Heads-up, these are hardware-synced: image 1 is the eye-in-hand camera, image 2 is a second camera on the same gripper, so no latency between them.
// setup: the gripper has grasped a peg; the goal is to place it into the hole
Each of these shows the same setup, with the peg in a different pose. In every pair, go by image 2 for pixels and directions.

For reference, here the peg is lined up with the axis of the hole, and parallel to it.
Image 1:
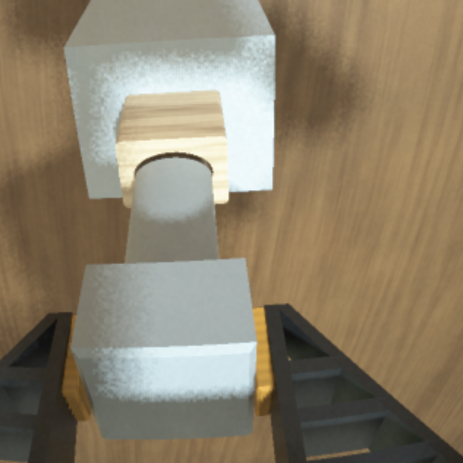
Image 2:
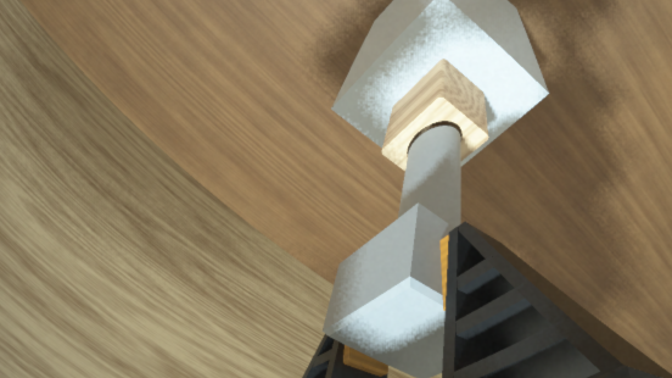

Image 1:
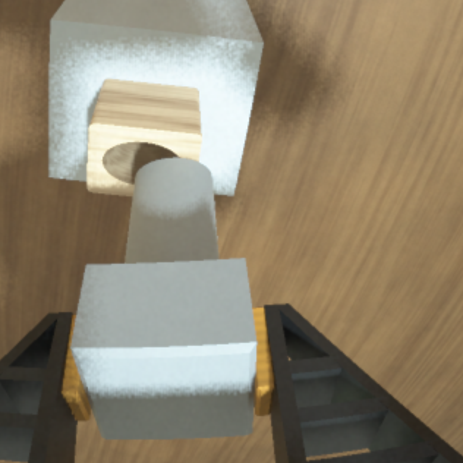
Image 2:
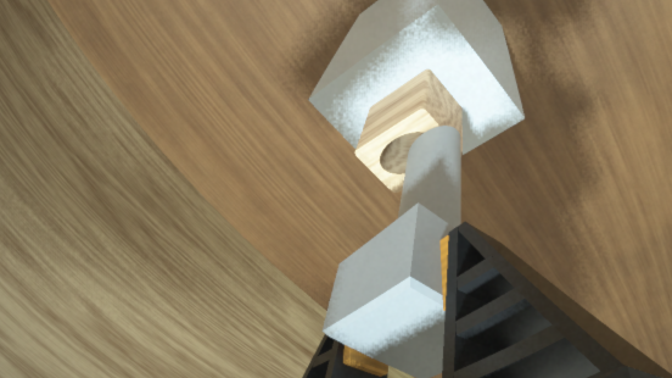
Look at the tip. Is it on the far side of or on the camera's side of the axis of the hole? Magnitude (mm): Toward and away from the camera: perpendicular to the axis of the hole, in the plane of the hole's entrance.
Camera's side, 3 mm
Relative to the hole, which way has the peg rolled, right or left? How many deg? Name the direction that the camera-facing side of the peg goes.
Left, 10.2 degrees
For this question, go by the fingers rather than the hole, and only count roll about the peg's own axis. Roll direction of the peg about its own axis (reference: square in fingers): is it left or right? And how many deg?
0.0 degrees
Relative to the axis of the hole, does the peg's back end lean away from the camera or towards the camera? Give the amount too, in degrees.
0.0 degrees
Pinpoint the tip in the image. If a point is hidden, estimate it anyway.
[433, 147]

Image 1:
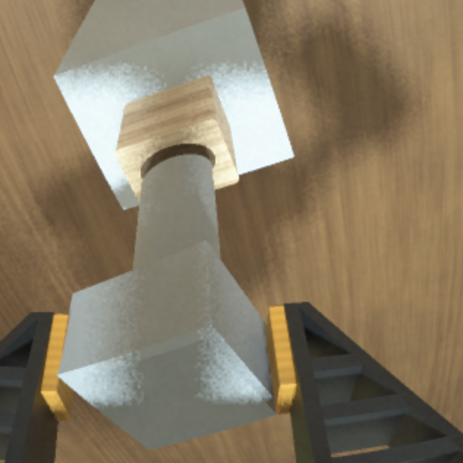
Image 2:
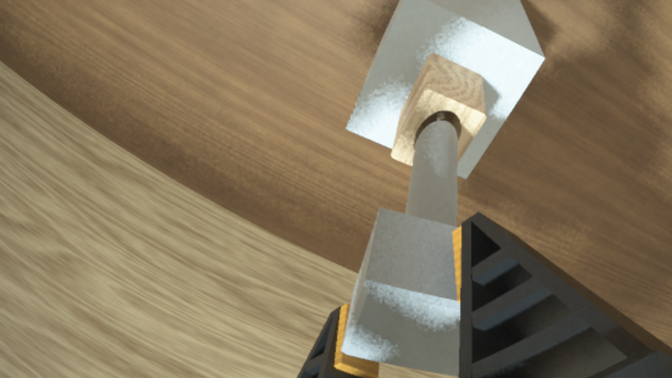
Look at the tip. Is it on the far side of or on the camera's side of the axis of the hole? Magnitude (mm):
0 mm
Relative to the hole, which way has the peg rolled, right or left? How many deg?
Left, 8.3 degrees
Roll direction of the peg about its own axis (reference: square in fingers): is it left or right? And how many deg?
Left, 25.4 degrees
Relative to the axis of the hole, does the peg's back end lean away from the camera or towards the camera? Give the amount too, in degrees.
0.0 degrees
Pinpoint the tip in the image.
[435, 145]

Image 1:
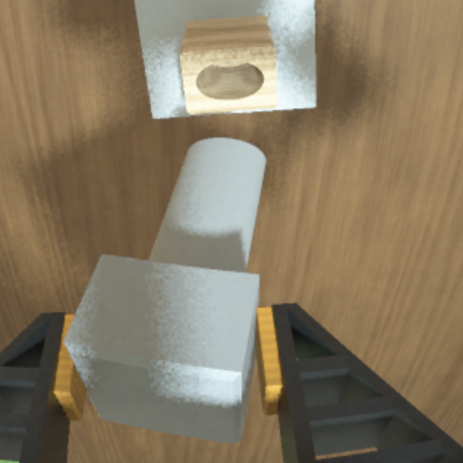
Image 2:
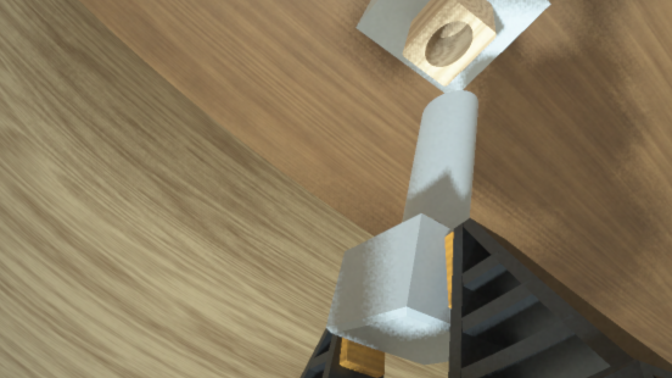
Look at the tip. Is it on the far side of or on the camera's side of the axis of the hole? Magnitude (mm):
Far side, 3 mm
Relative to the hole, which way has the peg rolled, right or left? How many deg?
Right, 3.1 degrees
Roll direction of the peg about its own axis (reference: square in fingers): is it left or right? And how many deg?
Left, 0.8 degrees
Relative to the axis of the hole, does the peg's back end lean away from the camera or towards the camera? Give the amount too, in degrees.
Away, 11.0 degrees
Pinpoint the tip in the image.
[449, 109]

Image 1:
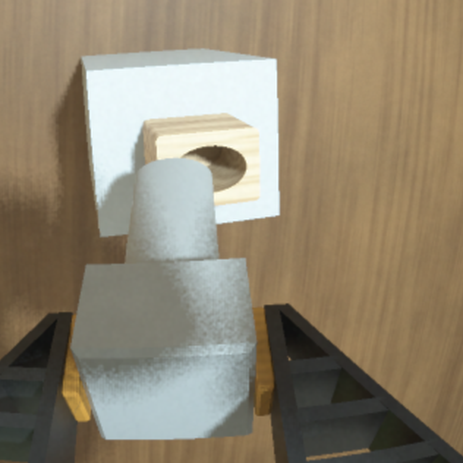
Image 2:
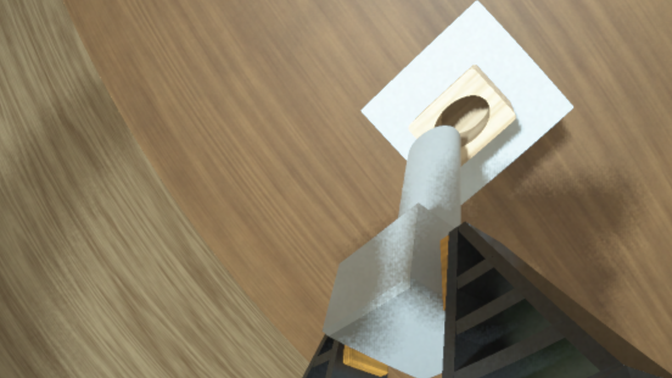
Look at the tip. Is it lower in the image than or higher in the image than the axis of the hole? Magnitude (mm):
Lower, 6 mm
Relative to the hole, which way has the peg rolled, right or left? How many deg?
Left, 2.4 degrees
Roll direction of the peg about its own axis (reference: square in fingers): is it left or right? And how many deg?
0.0 degrees
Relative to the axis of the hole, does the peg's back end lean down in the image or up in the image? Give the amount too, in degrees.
Down, 21.2 degrees
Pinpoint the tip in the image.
[433, 147]

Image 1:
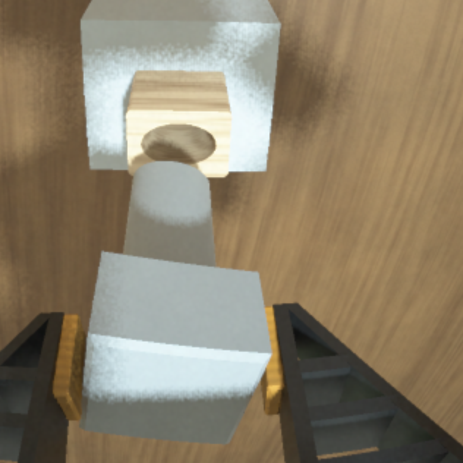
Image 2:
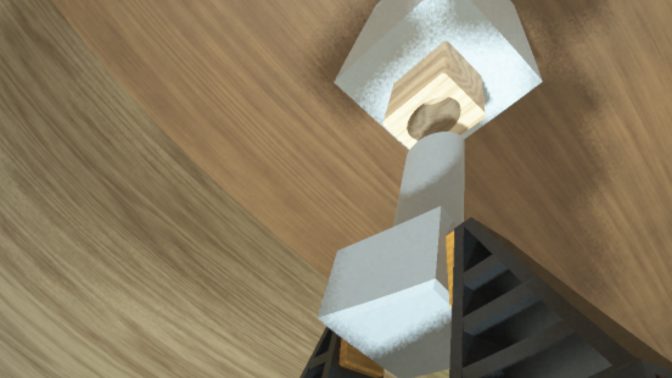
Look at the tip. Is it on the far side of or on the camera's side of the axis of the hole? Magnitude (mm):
Far side, 3 mm
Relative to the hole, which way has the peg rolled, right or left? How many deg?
Right, 9.4 degrees
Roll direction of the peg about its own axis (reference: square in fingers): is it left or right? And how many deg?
Right, 13.9 degrees
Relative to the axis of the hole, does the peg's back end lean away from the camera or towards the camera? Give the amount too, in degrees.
Towards, 0.8 degrees
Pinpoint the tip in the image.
[435, 150]
